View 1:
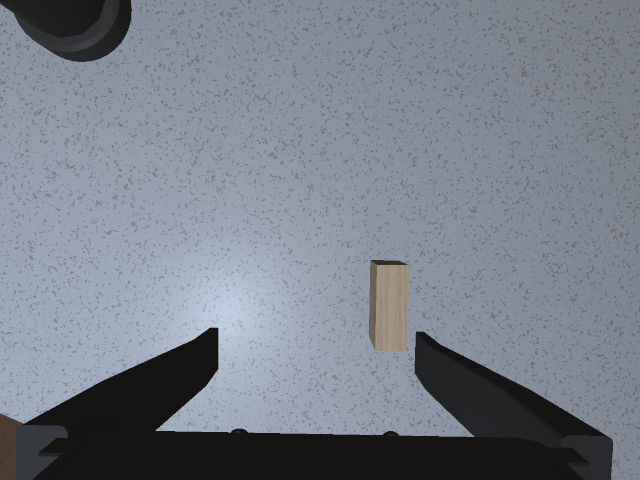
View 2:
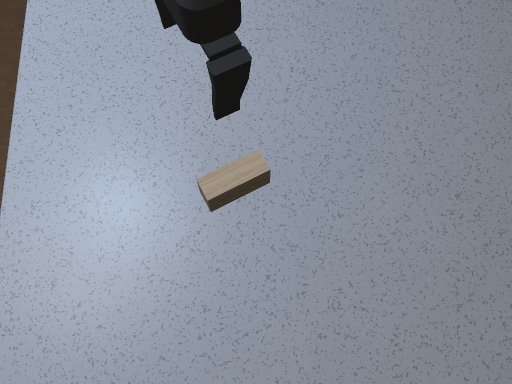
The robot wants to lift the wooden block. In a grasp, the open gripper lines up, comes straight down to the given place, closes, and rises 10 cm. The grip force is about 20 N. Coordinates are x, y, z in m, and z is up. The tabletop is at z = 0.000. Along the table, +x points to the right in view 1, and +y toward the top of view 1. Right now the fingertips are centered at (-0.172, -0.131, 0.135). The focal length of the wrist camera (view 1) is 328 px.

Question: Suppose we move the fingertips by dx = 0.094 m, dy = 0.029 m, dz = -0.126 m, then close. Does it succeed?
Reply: No
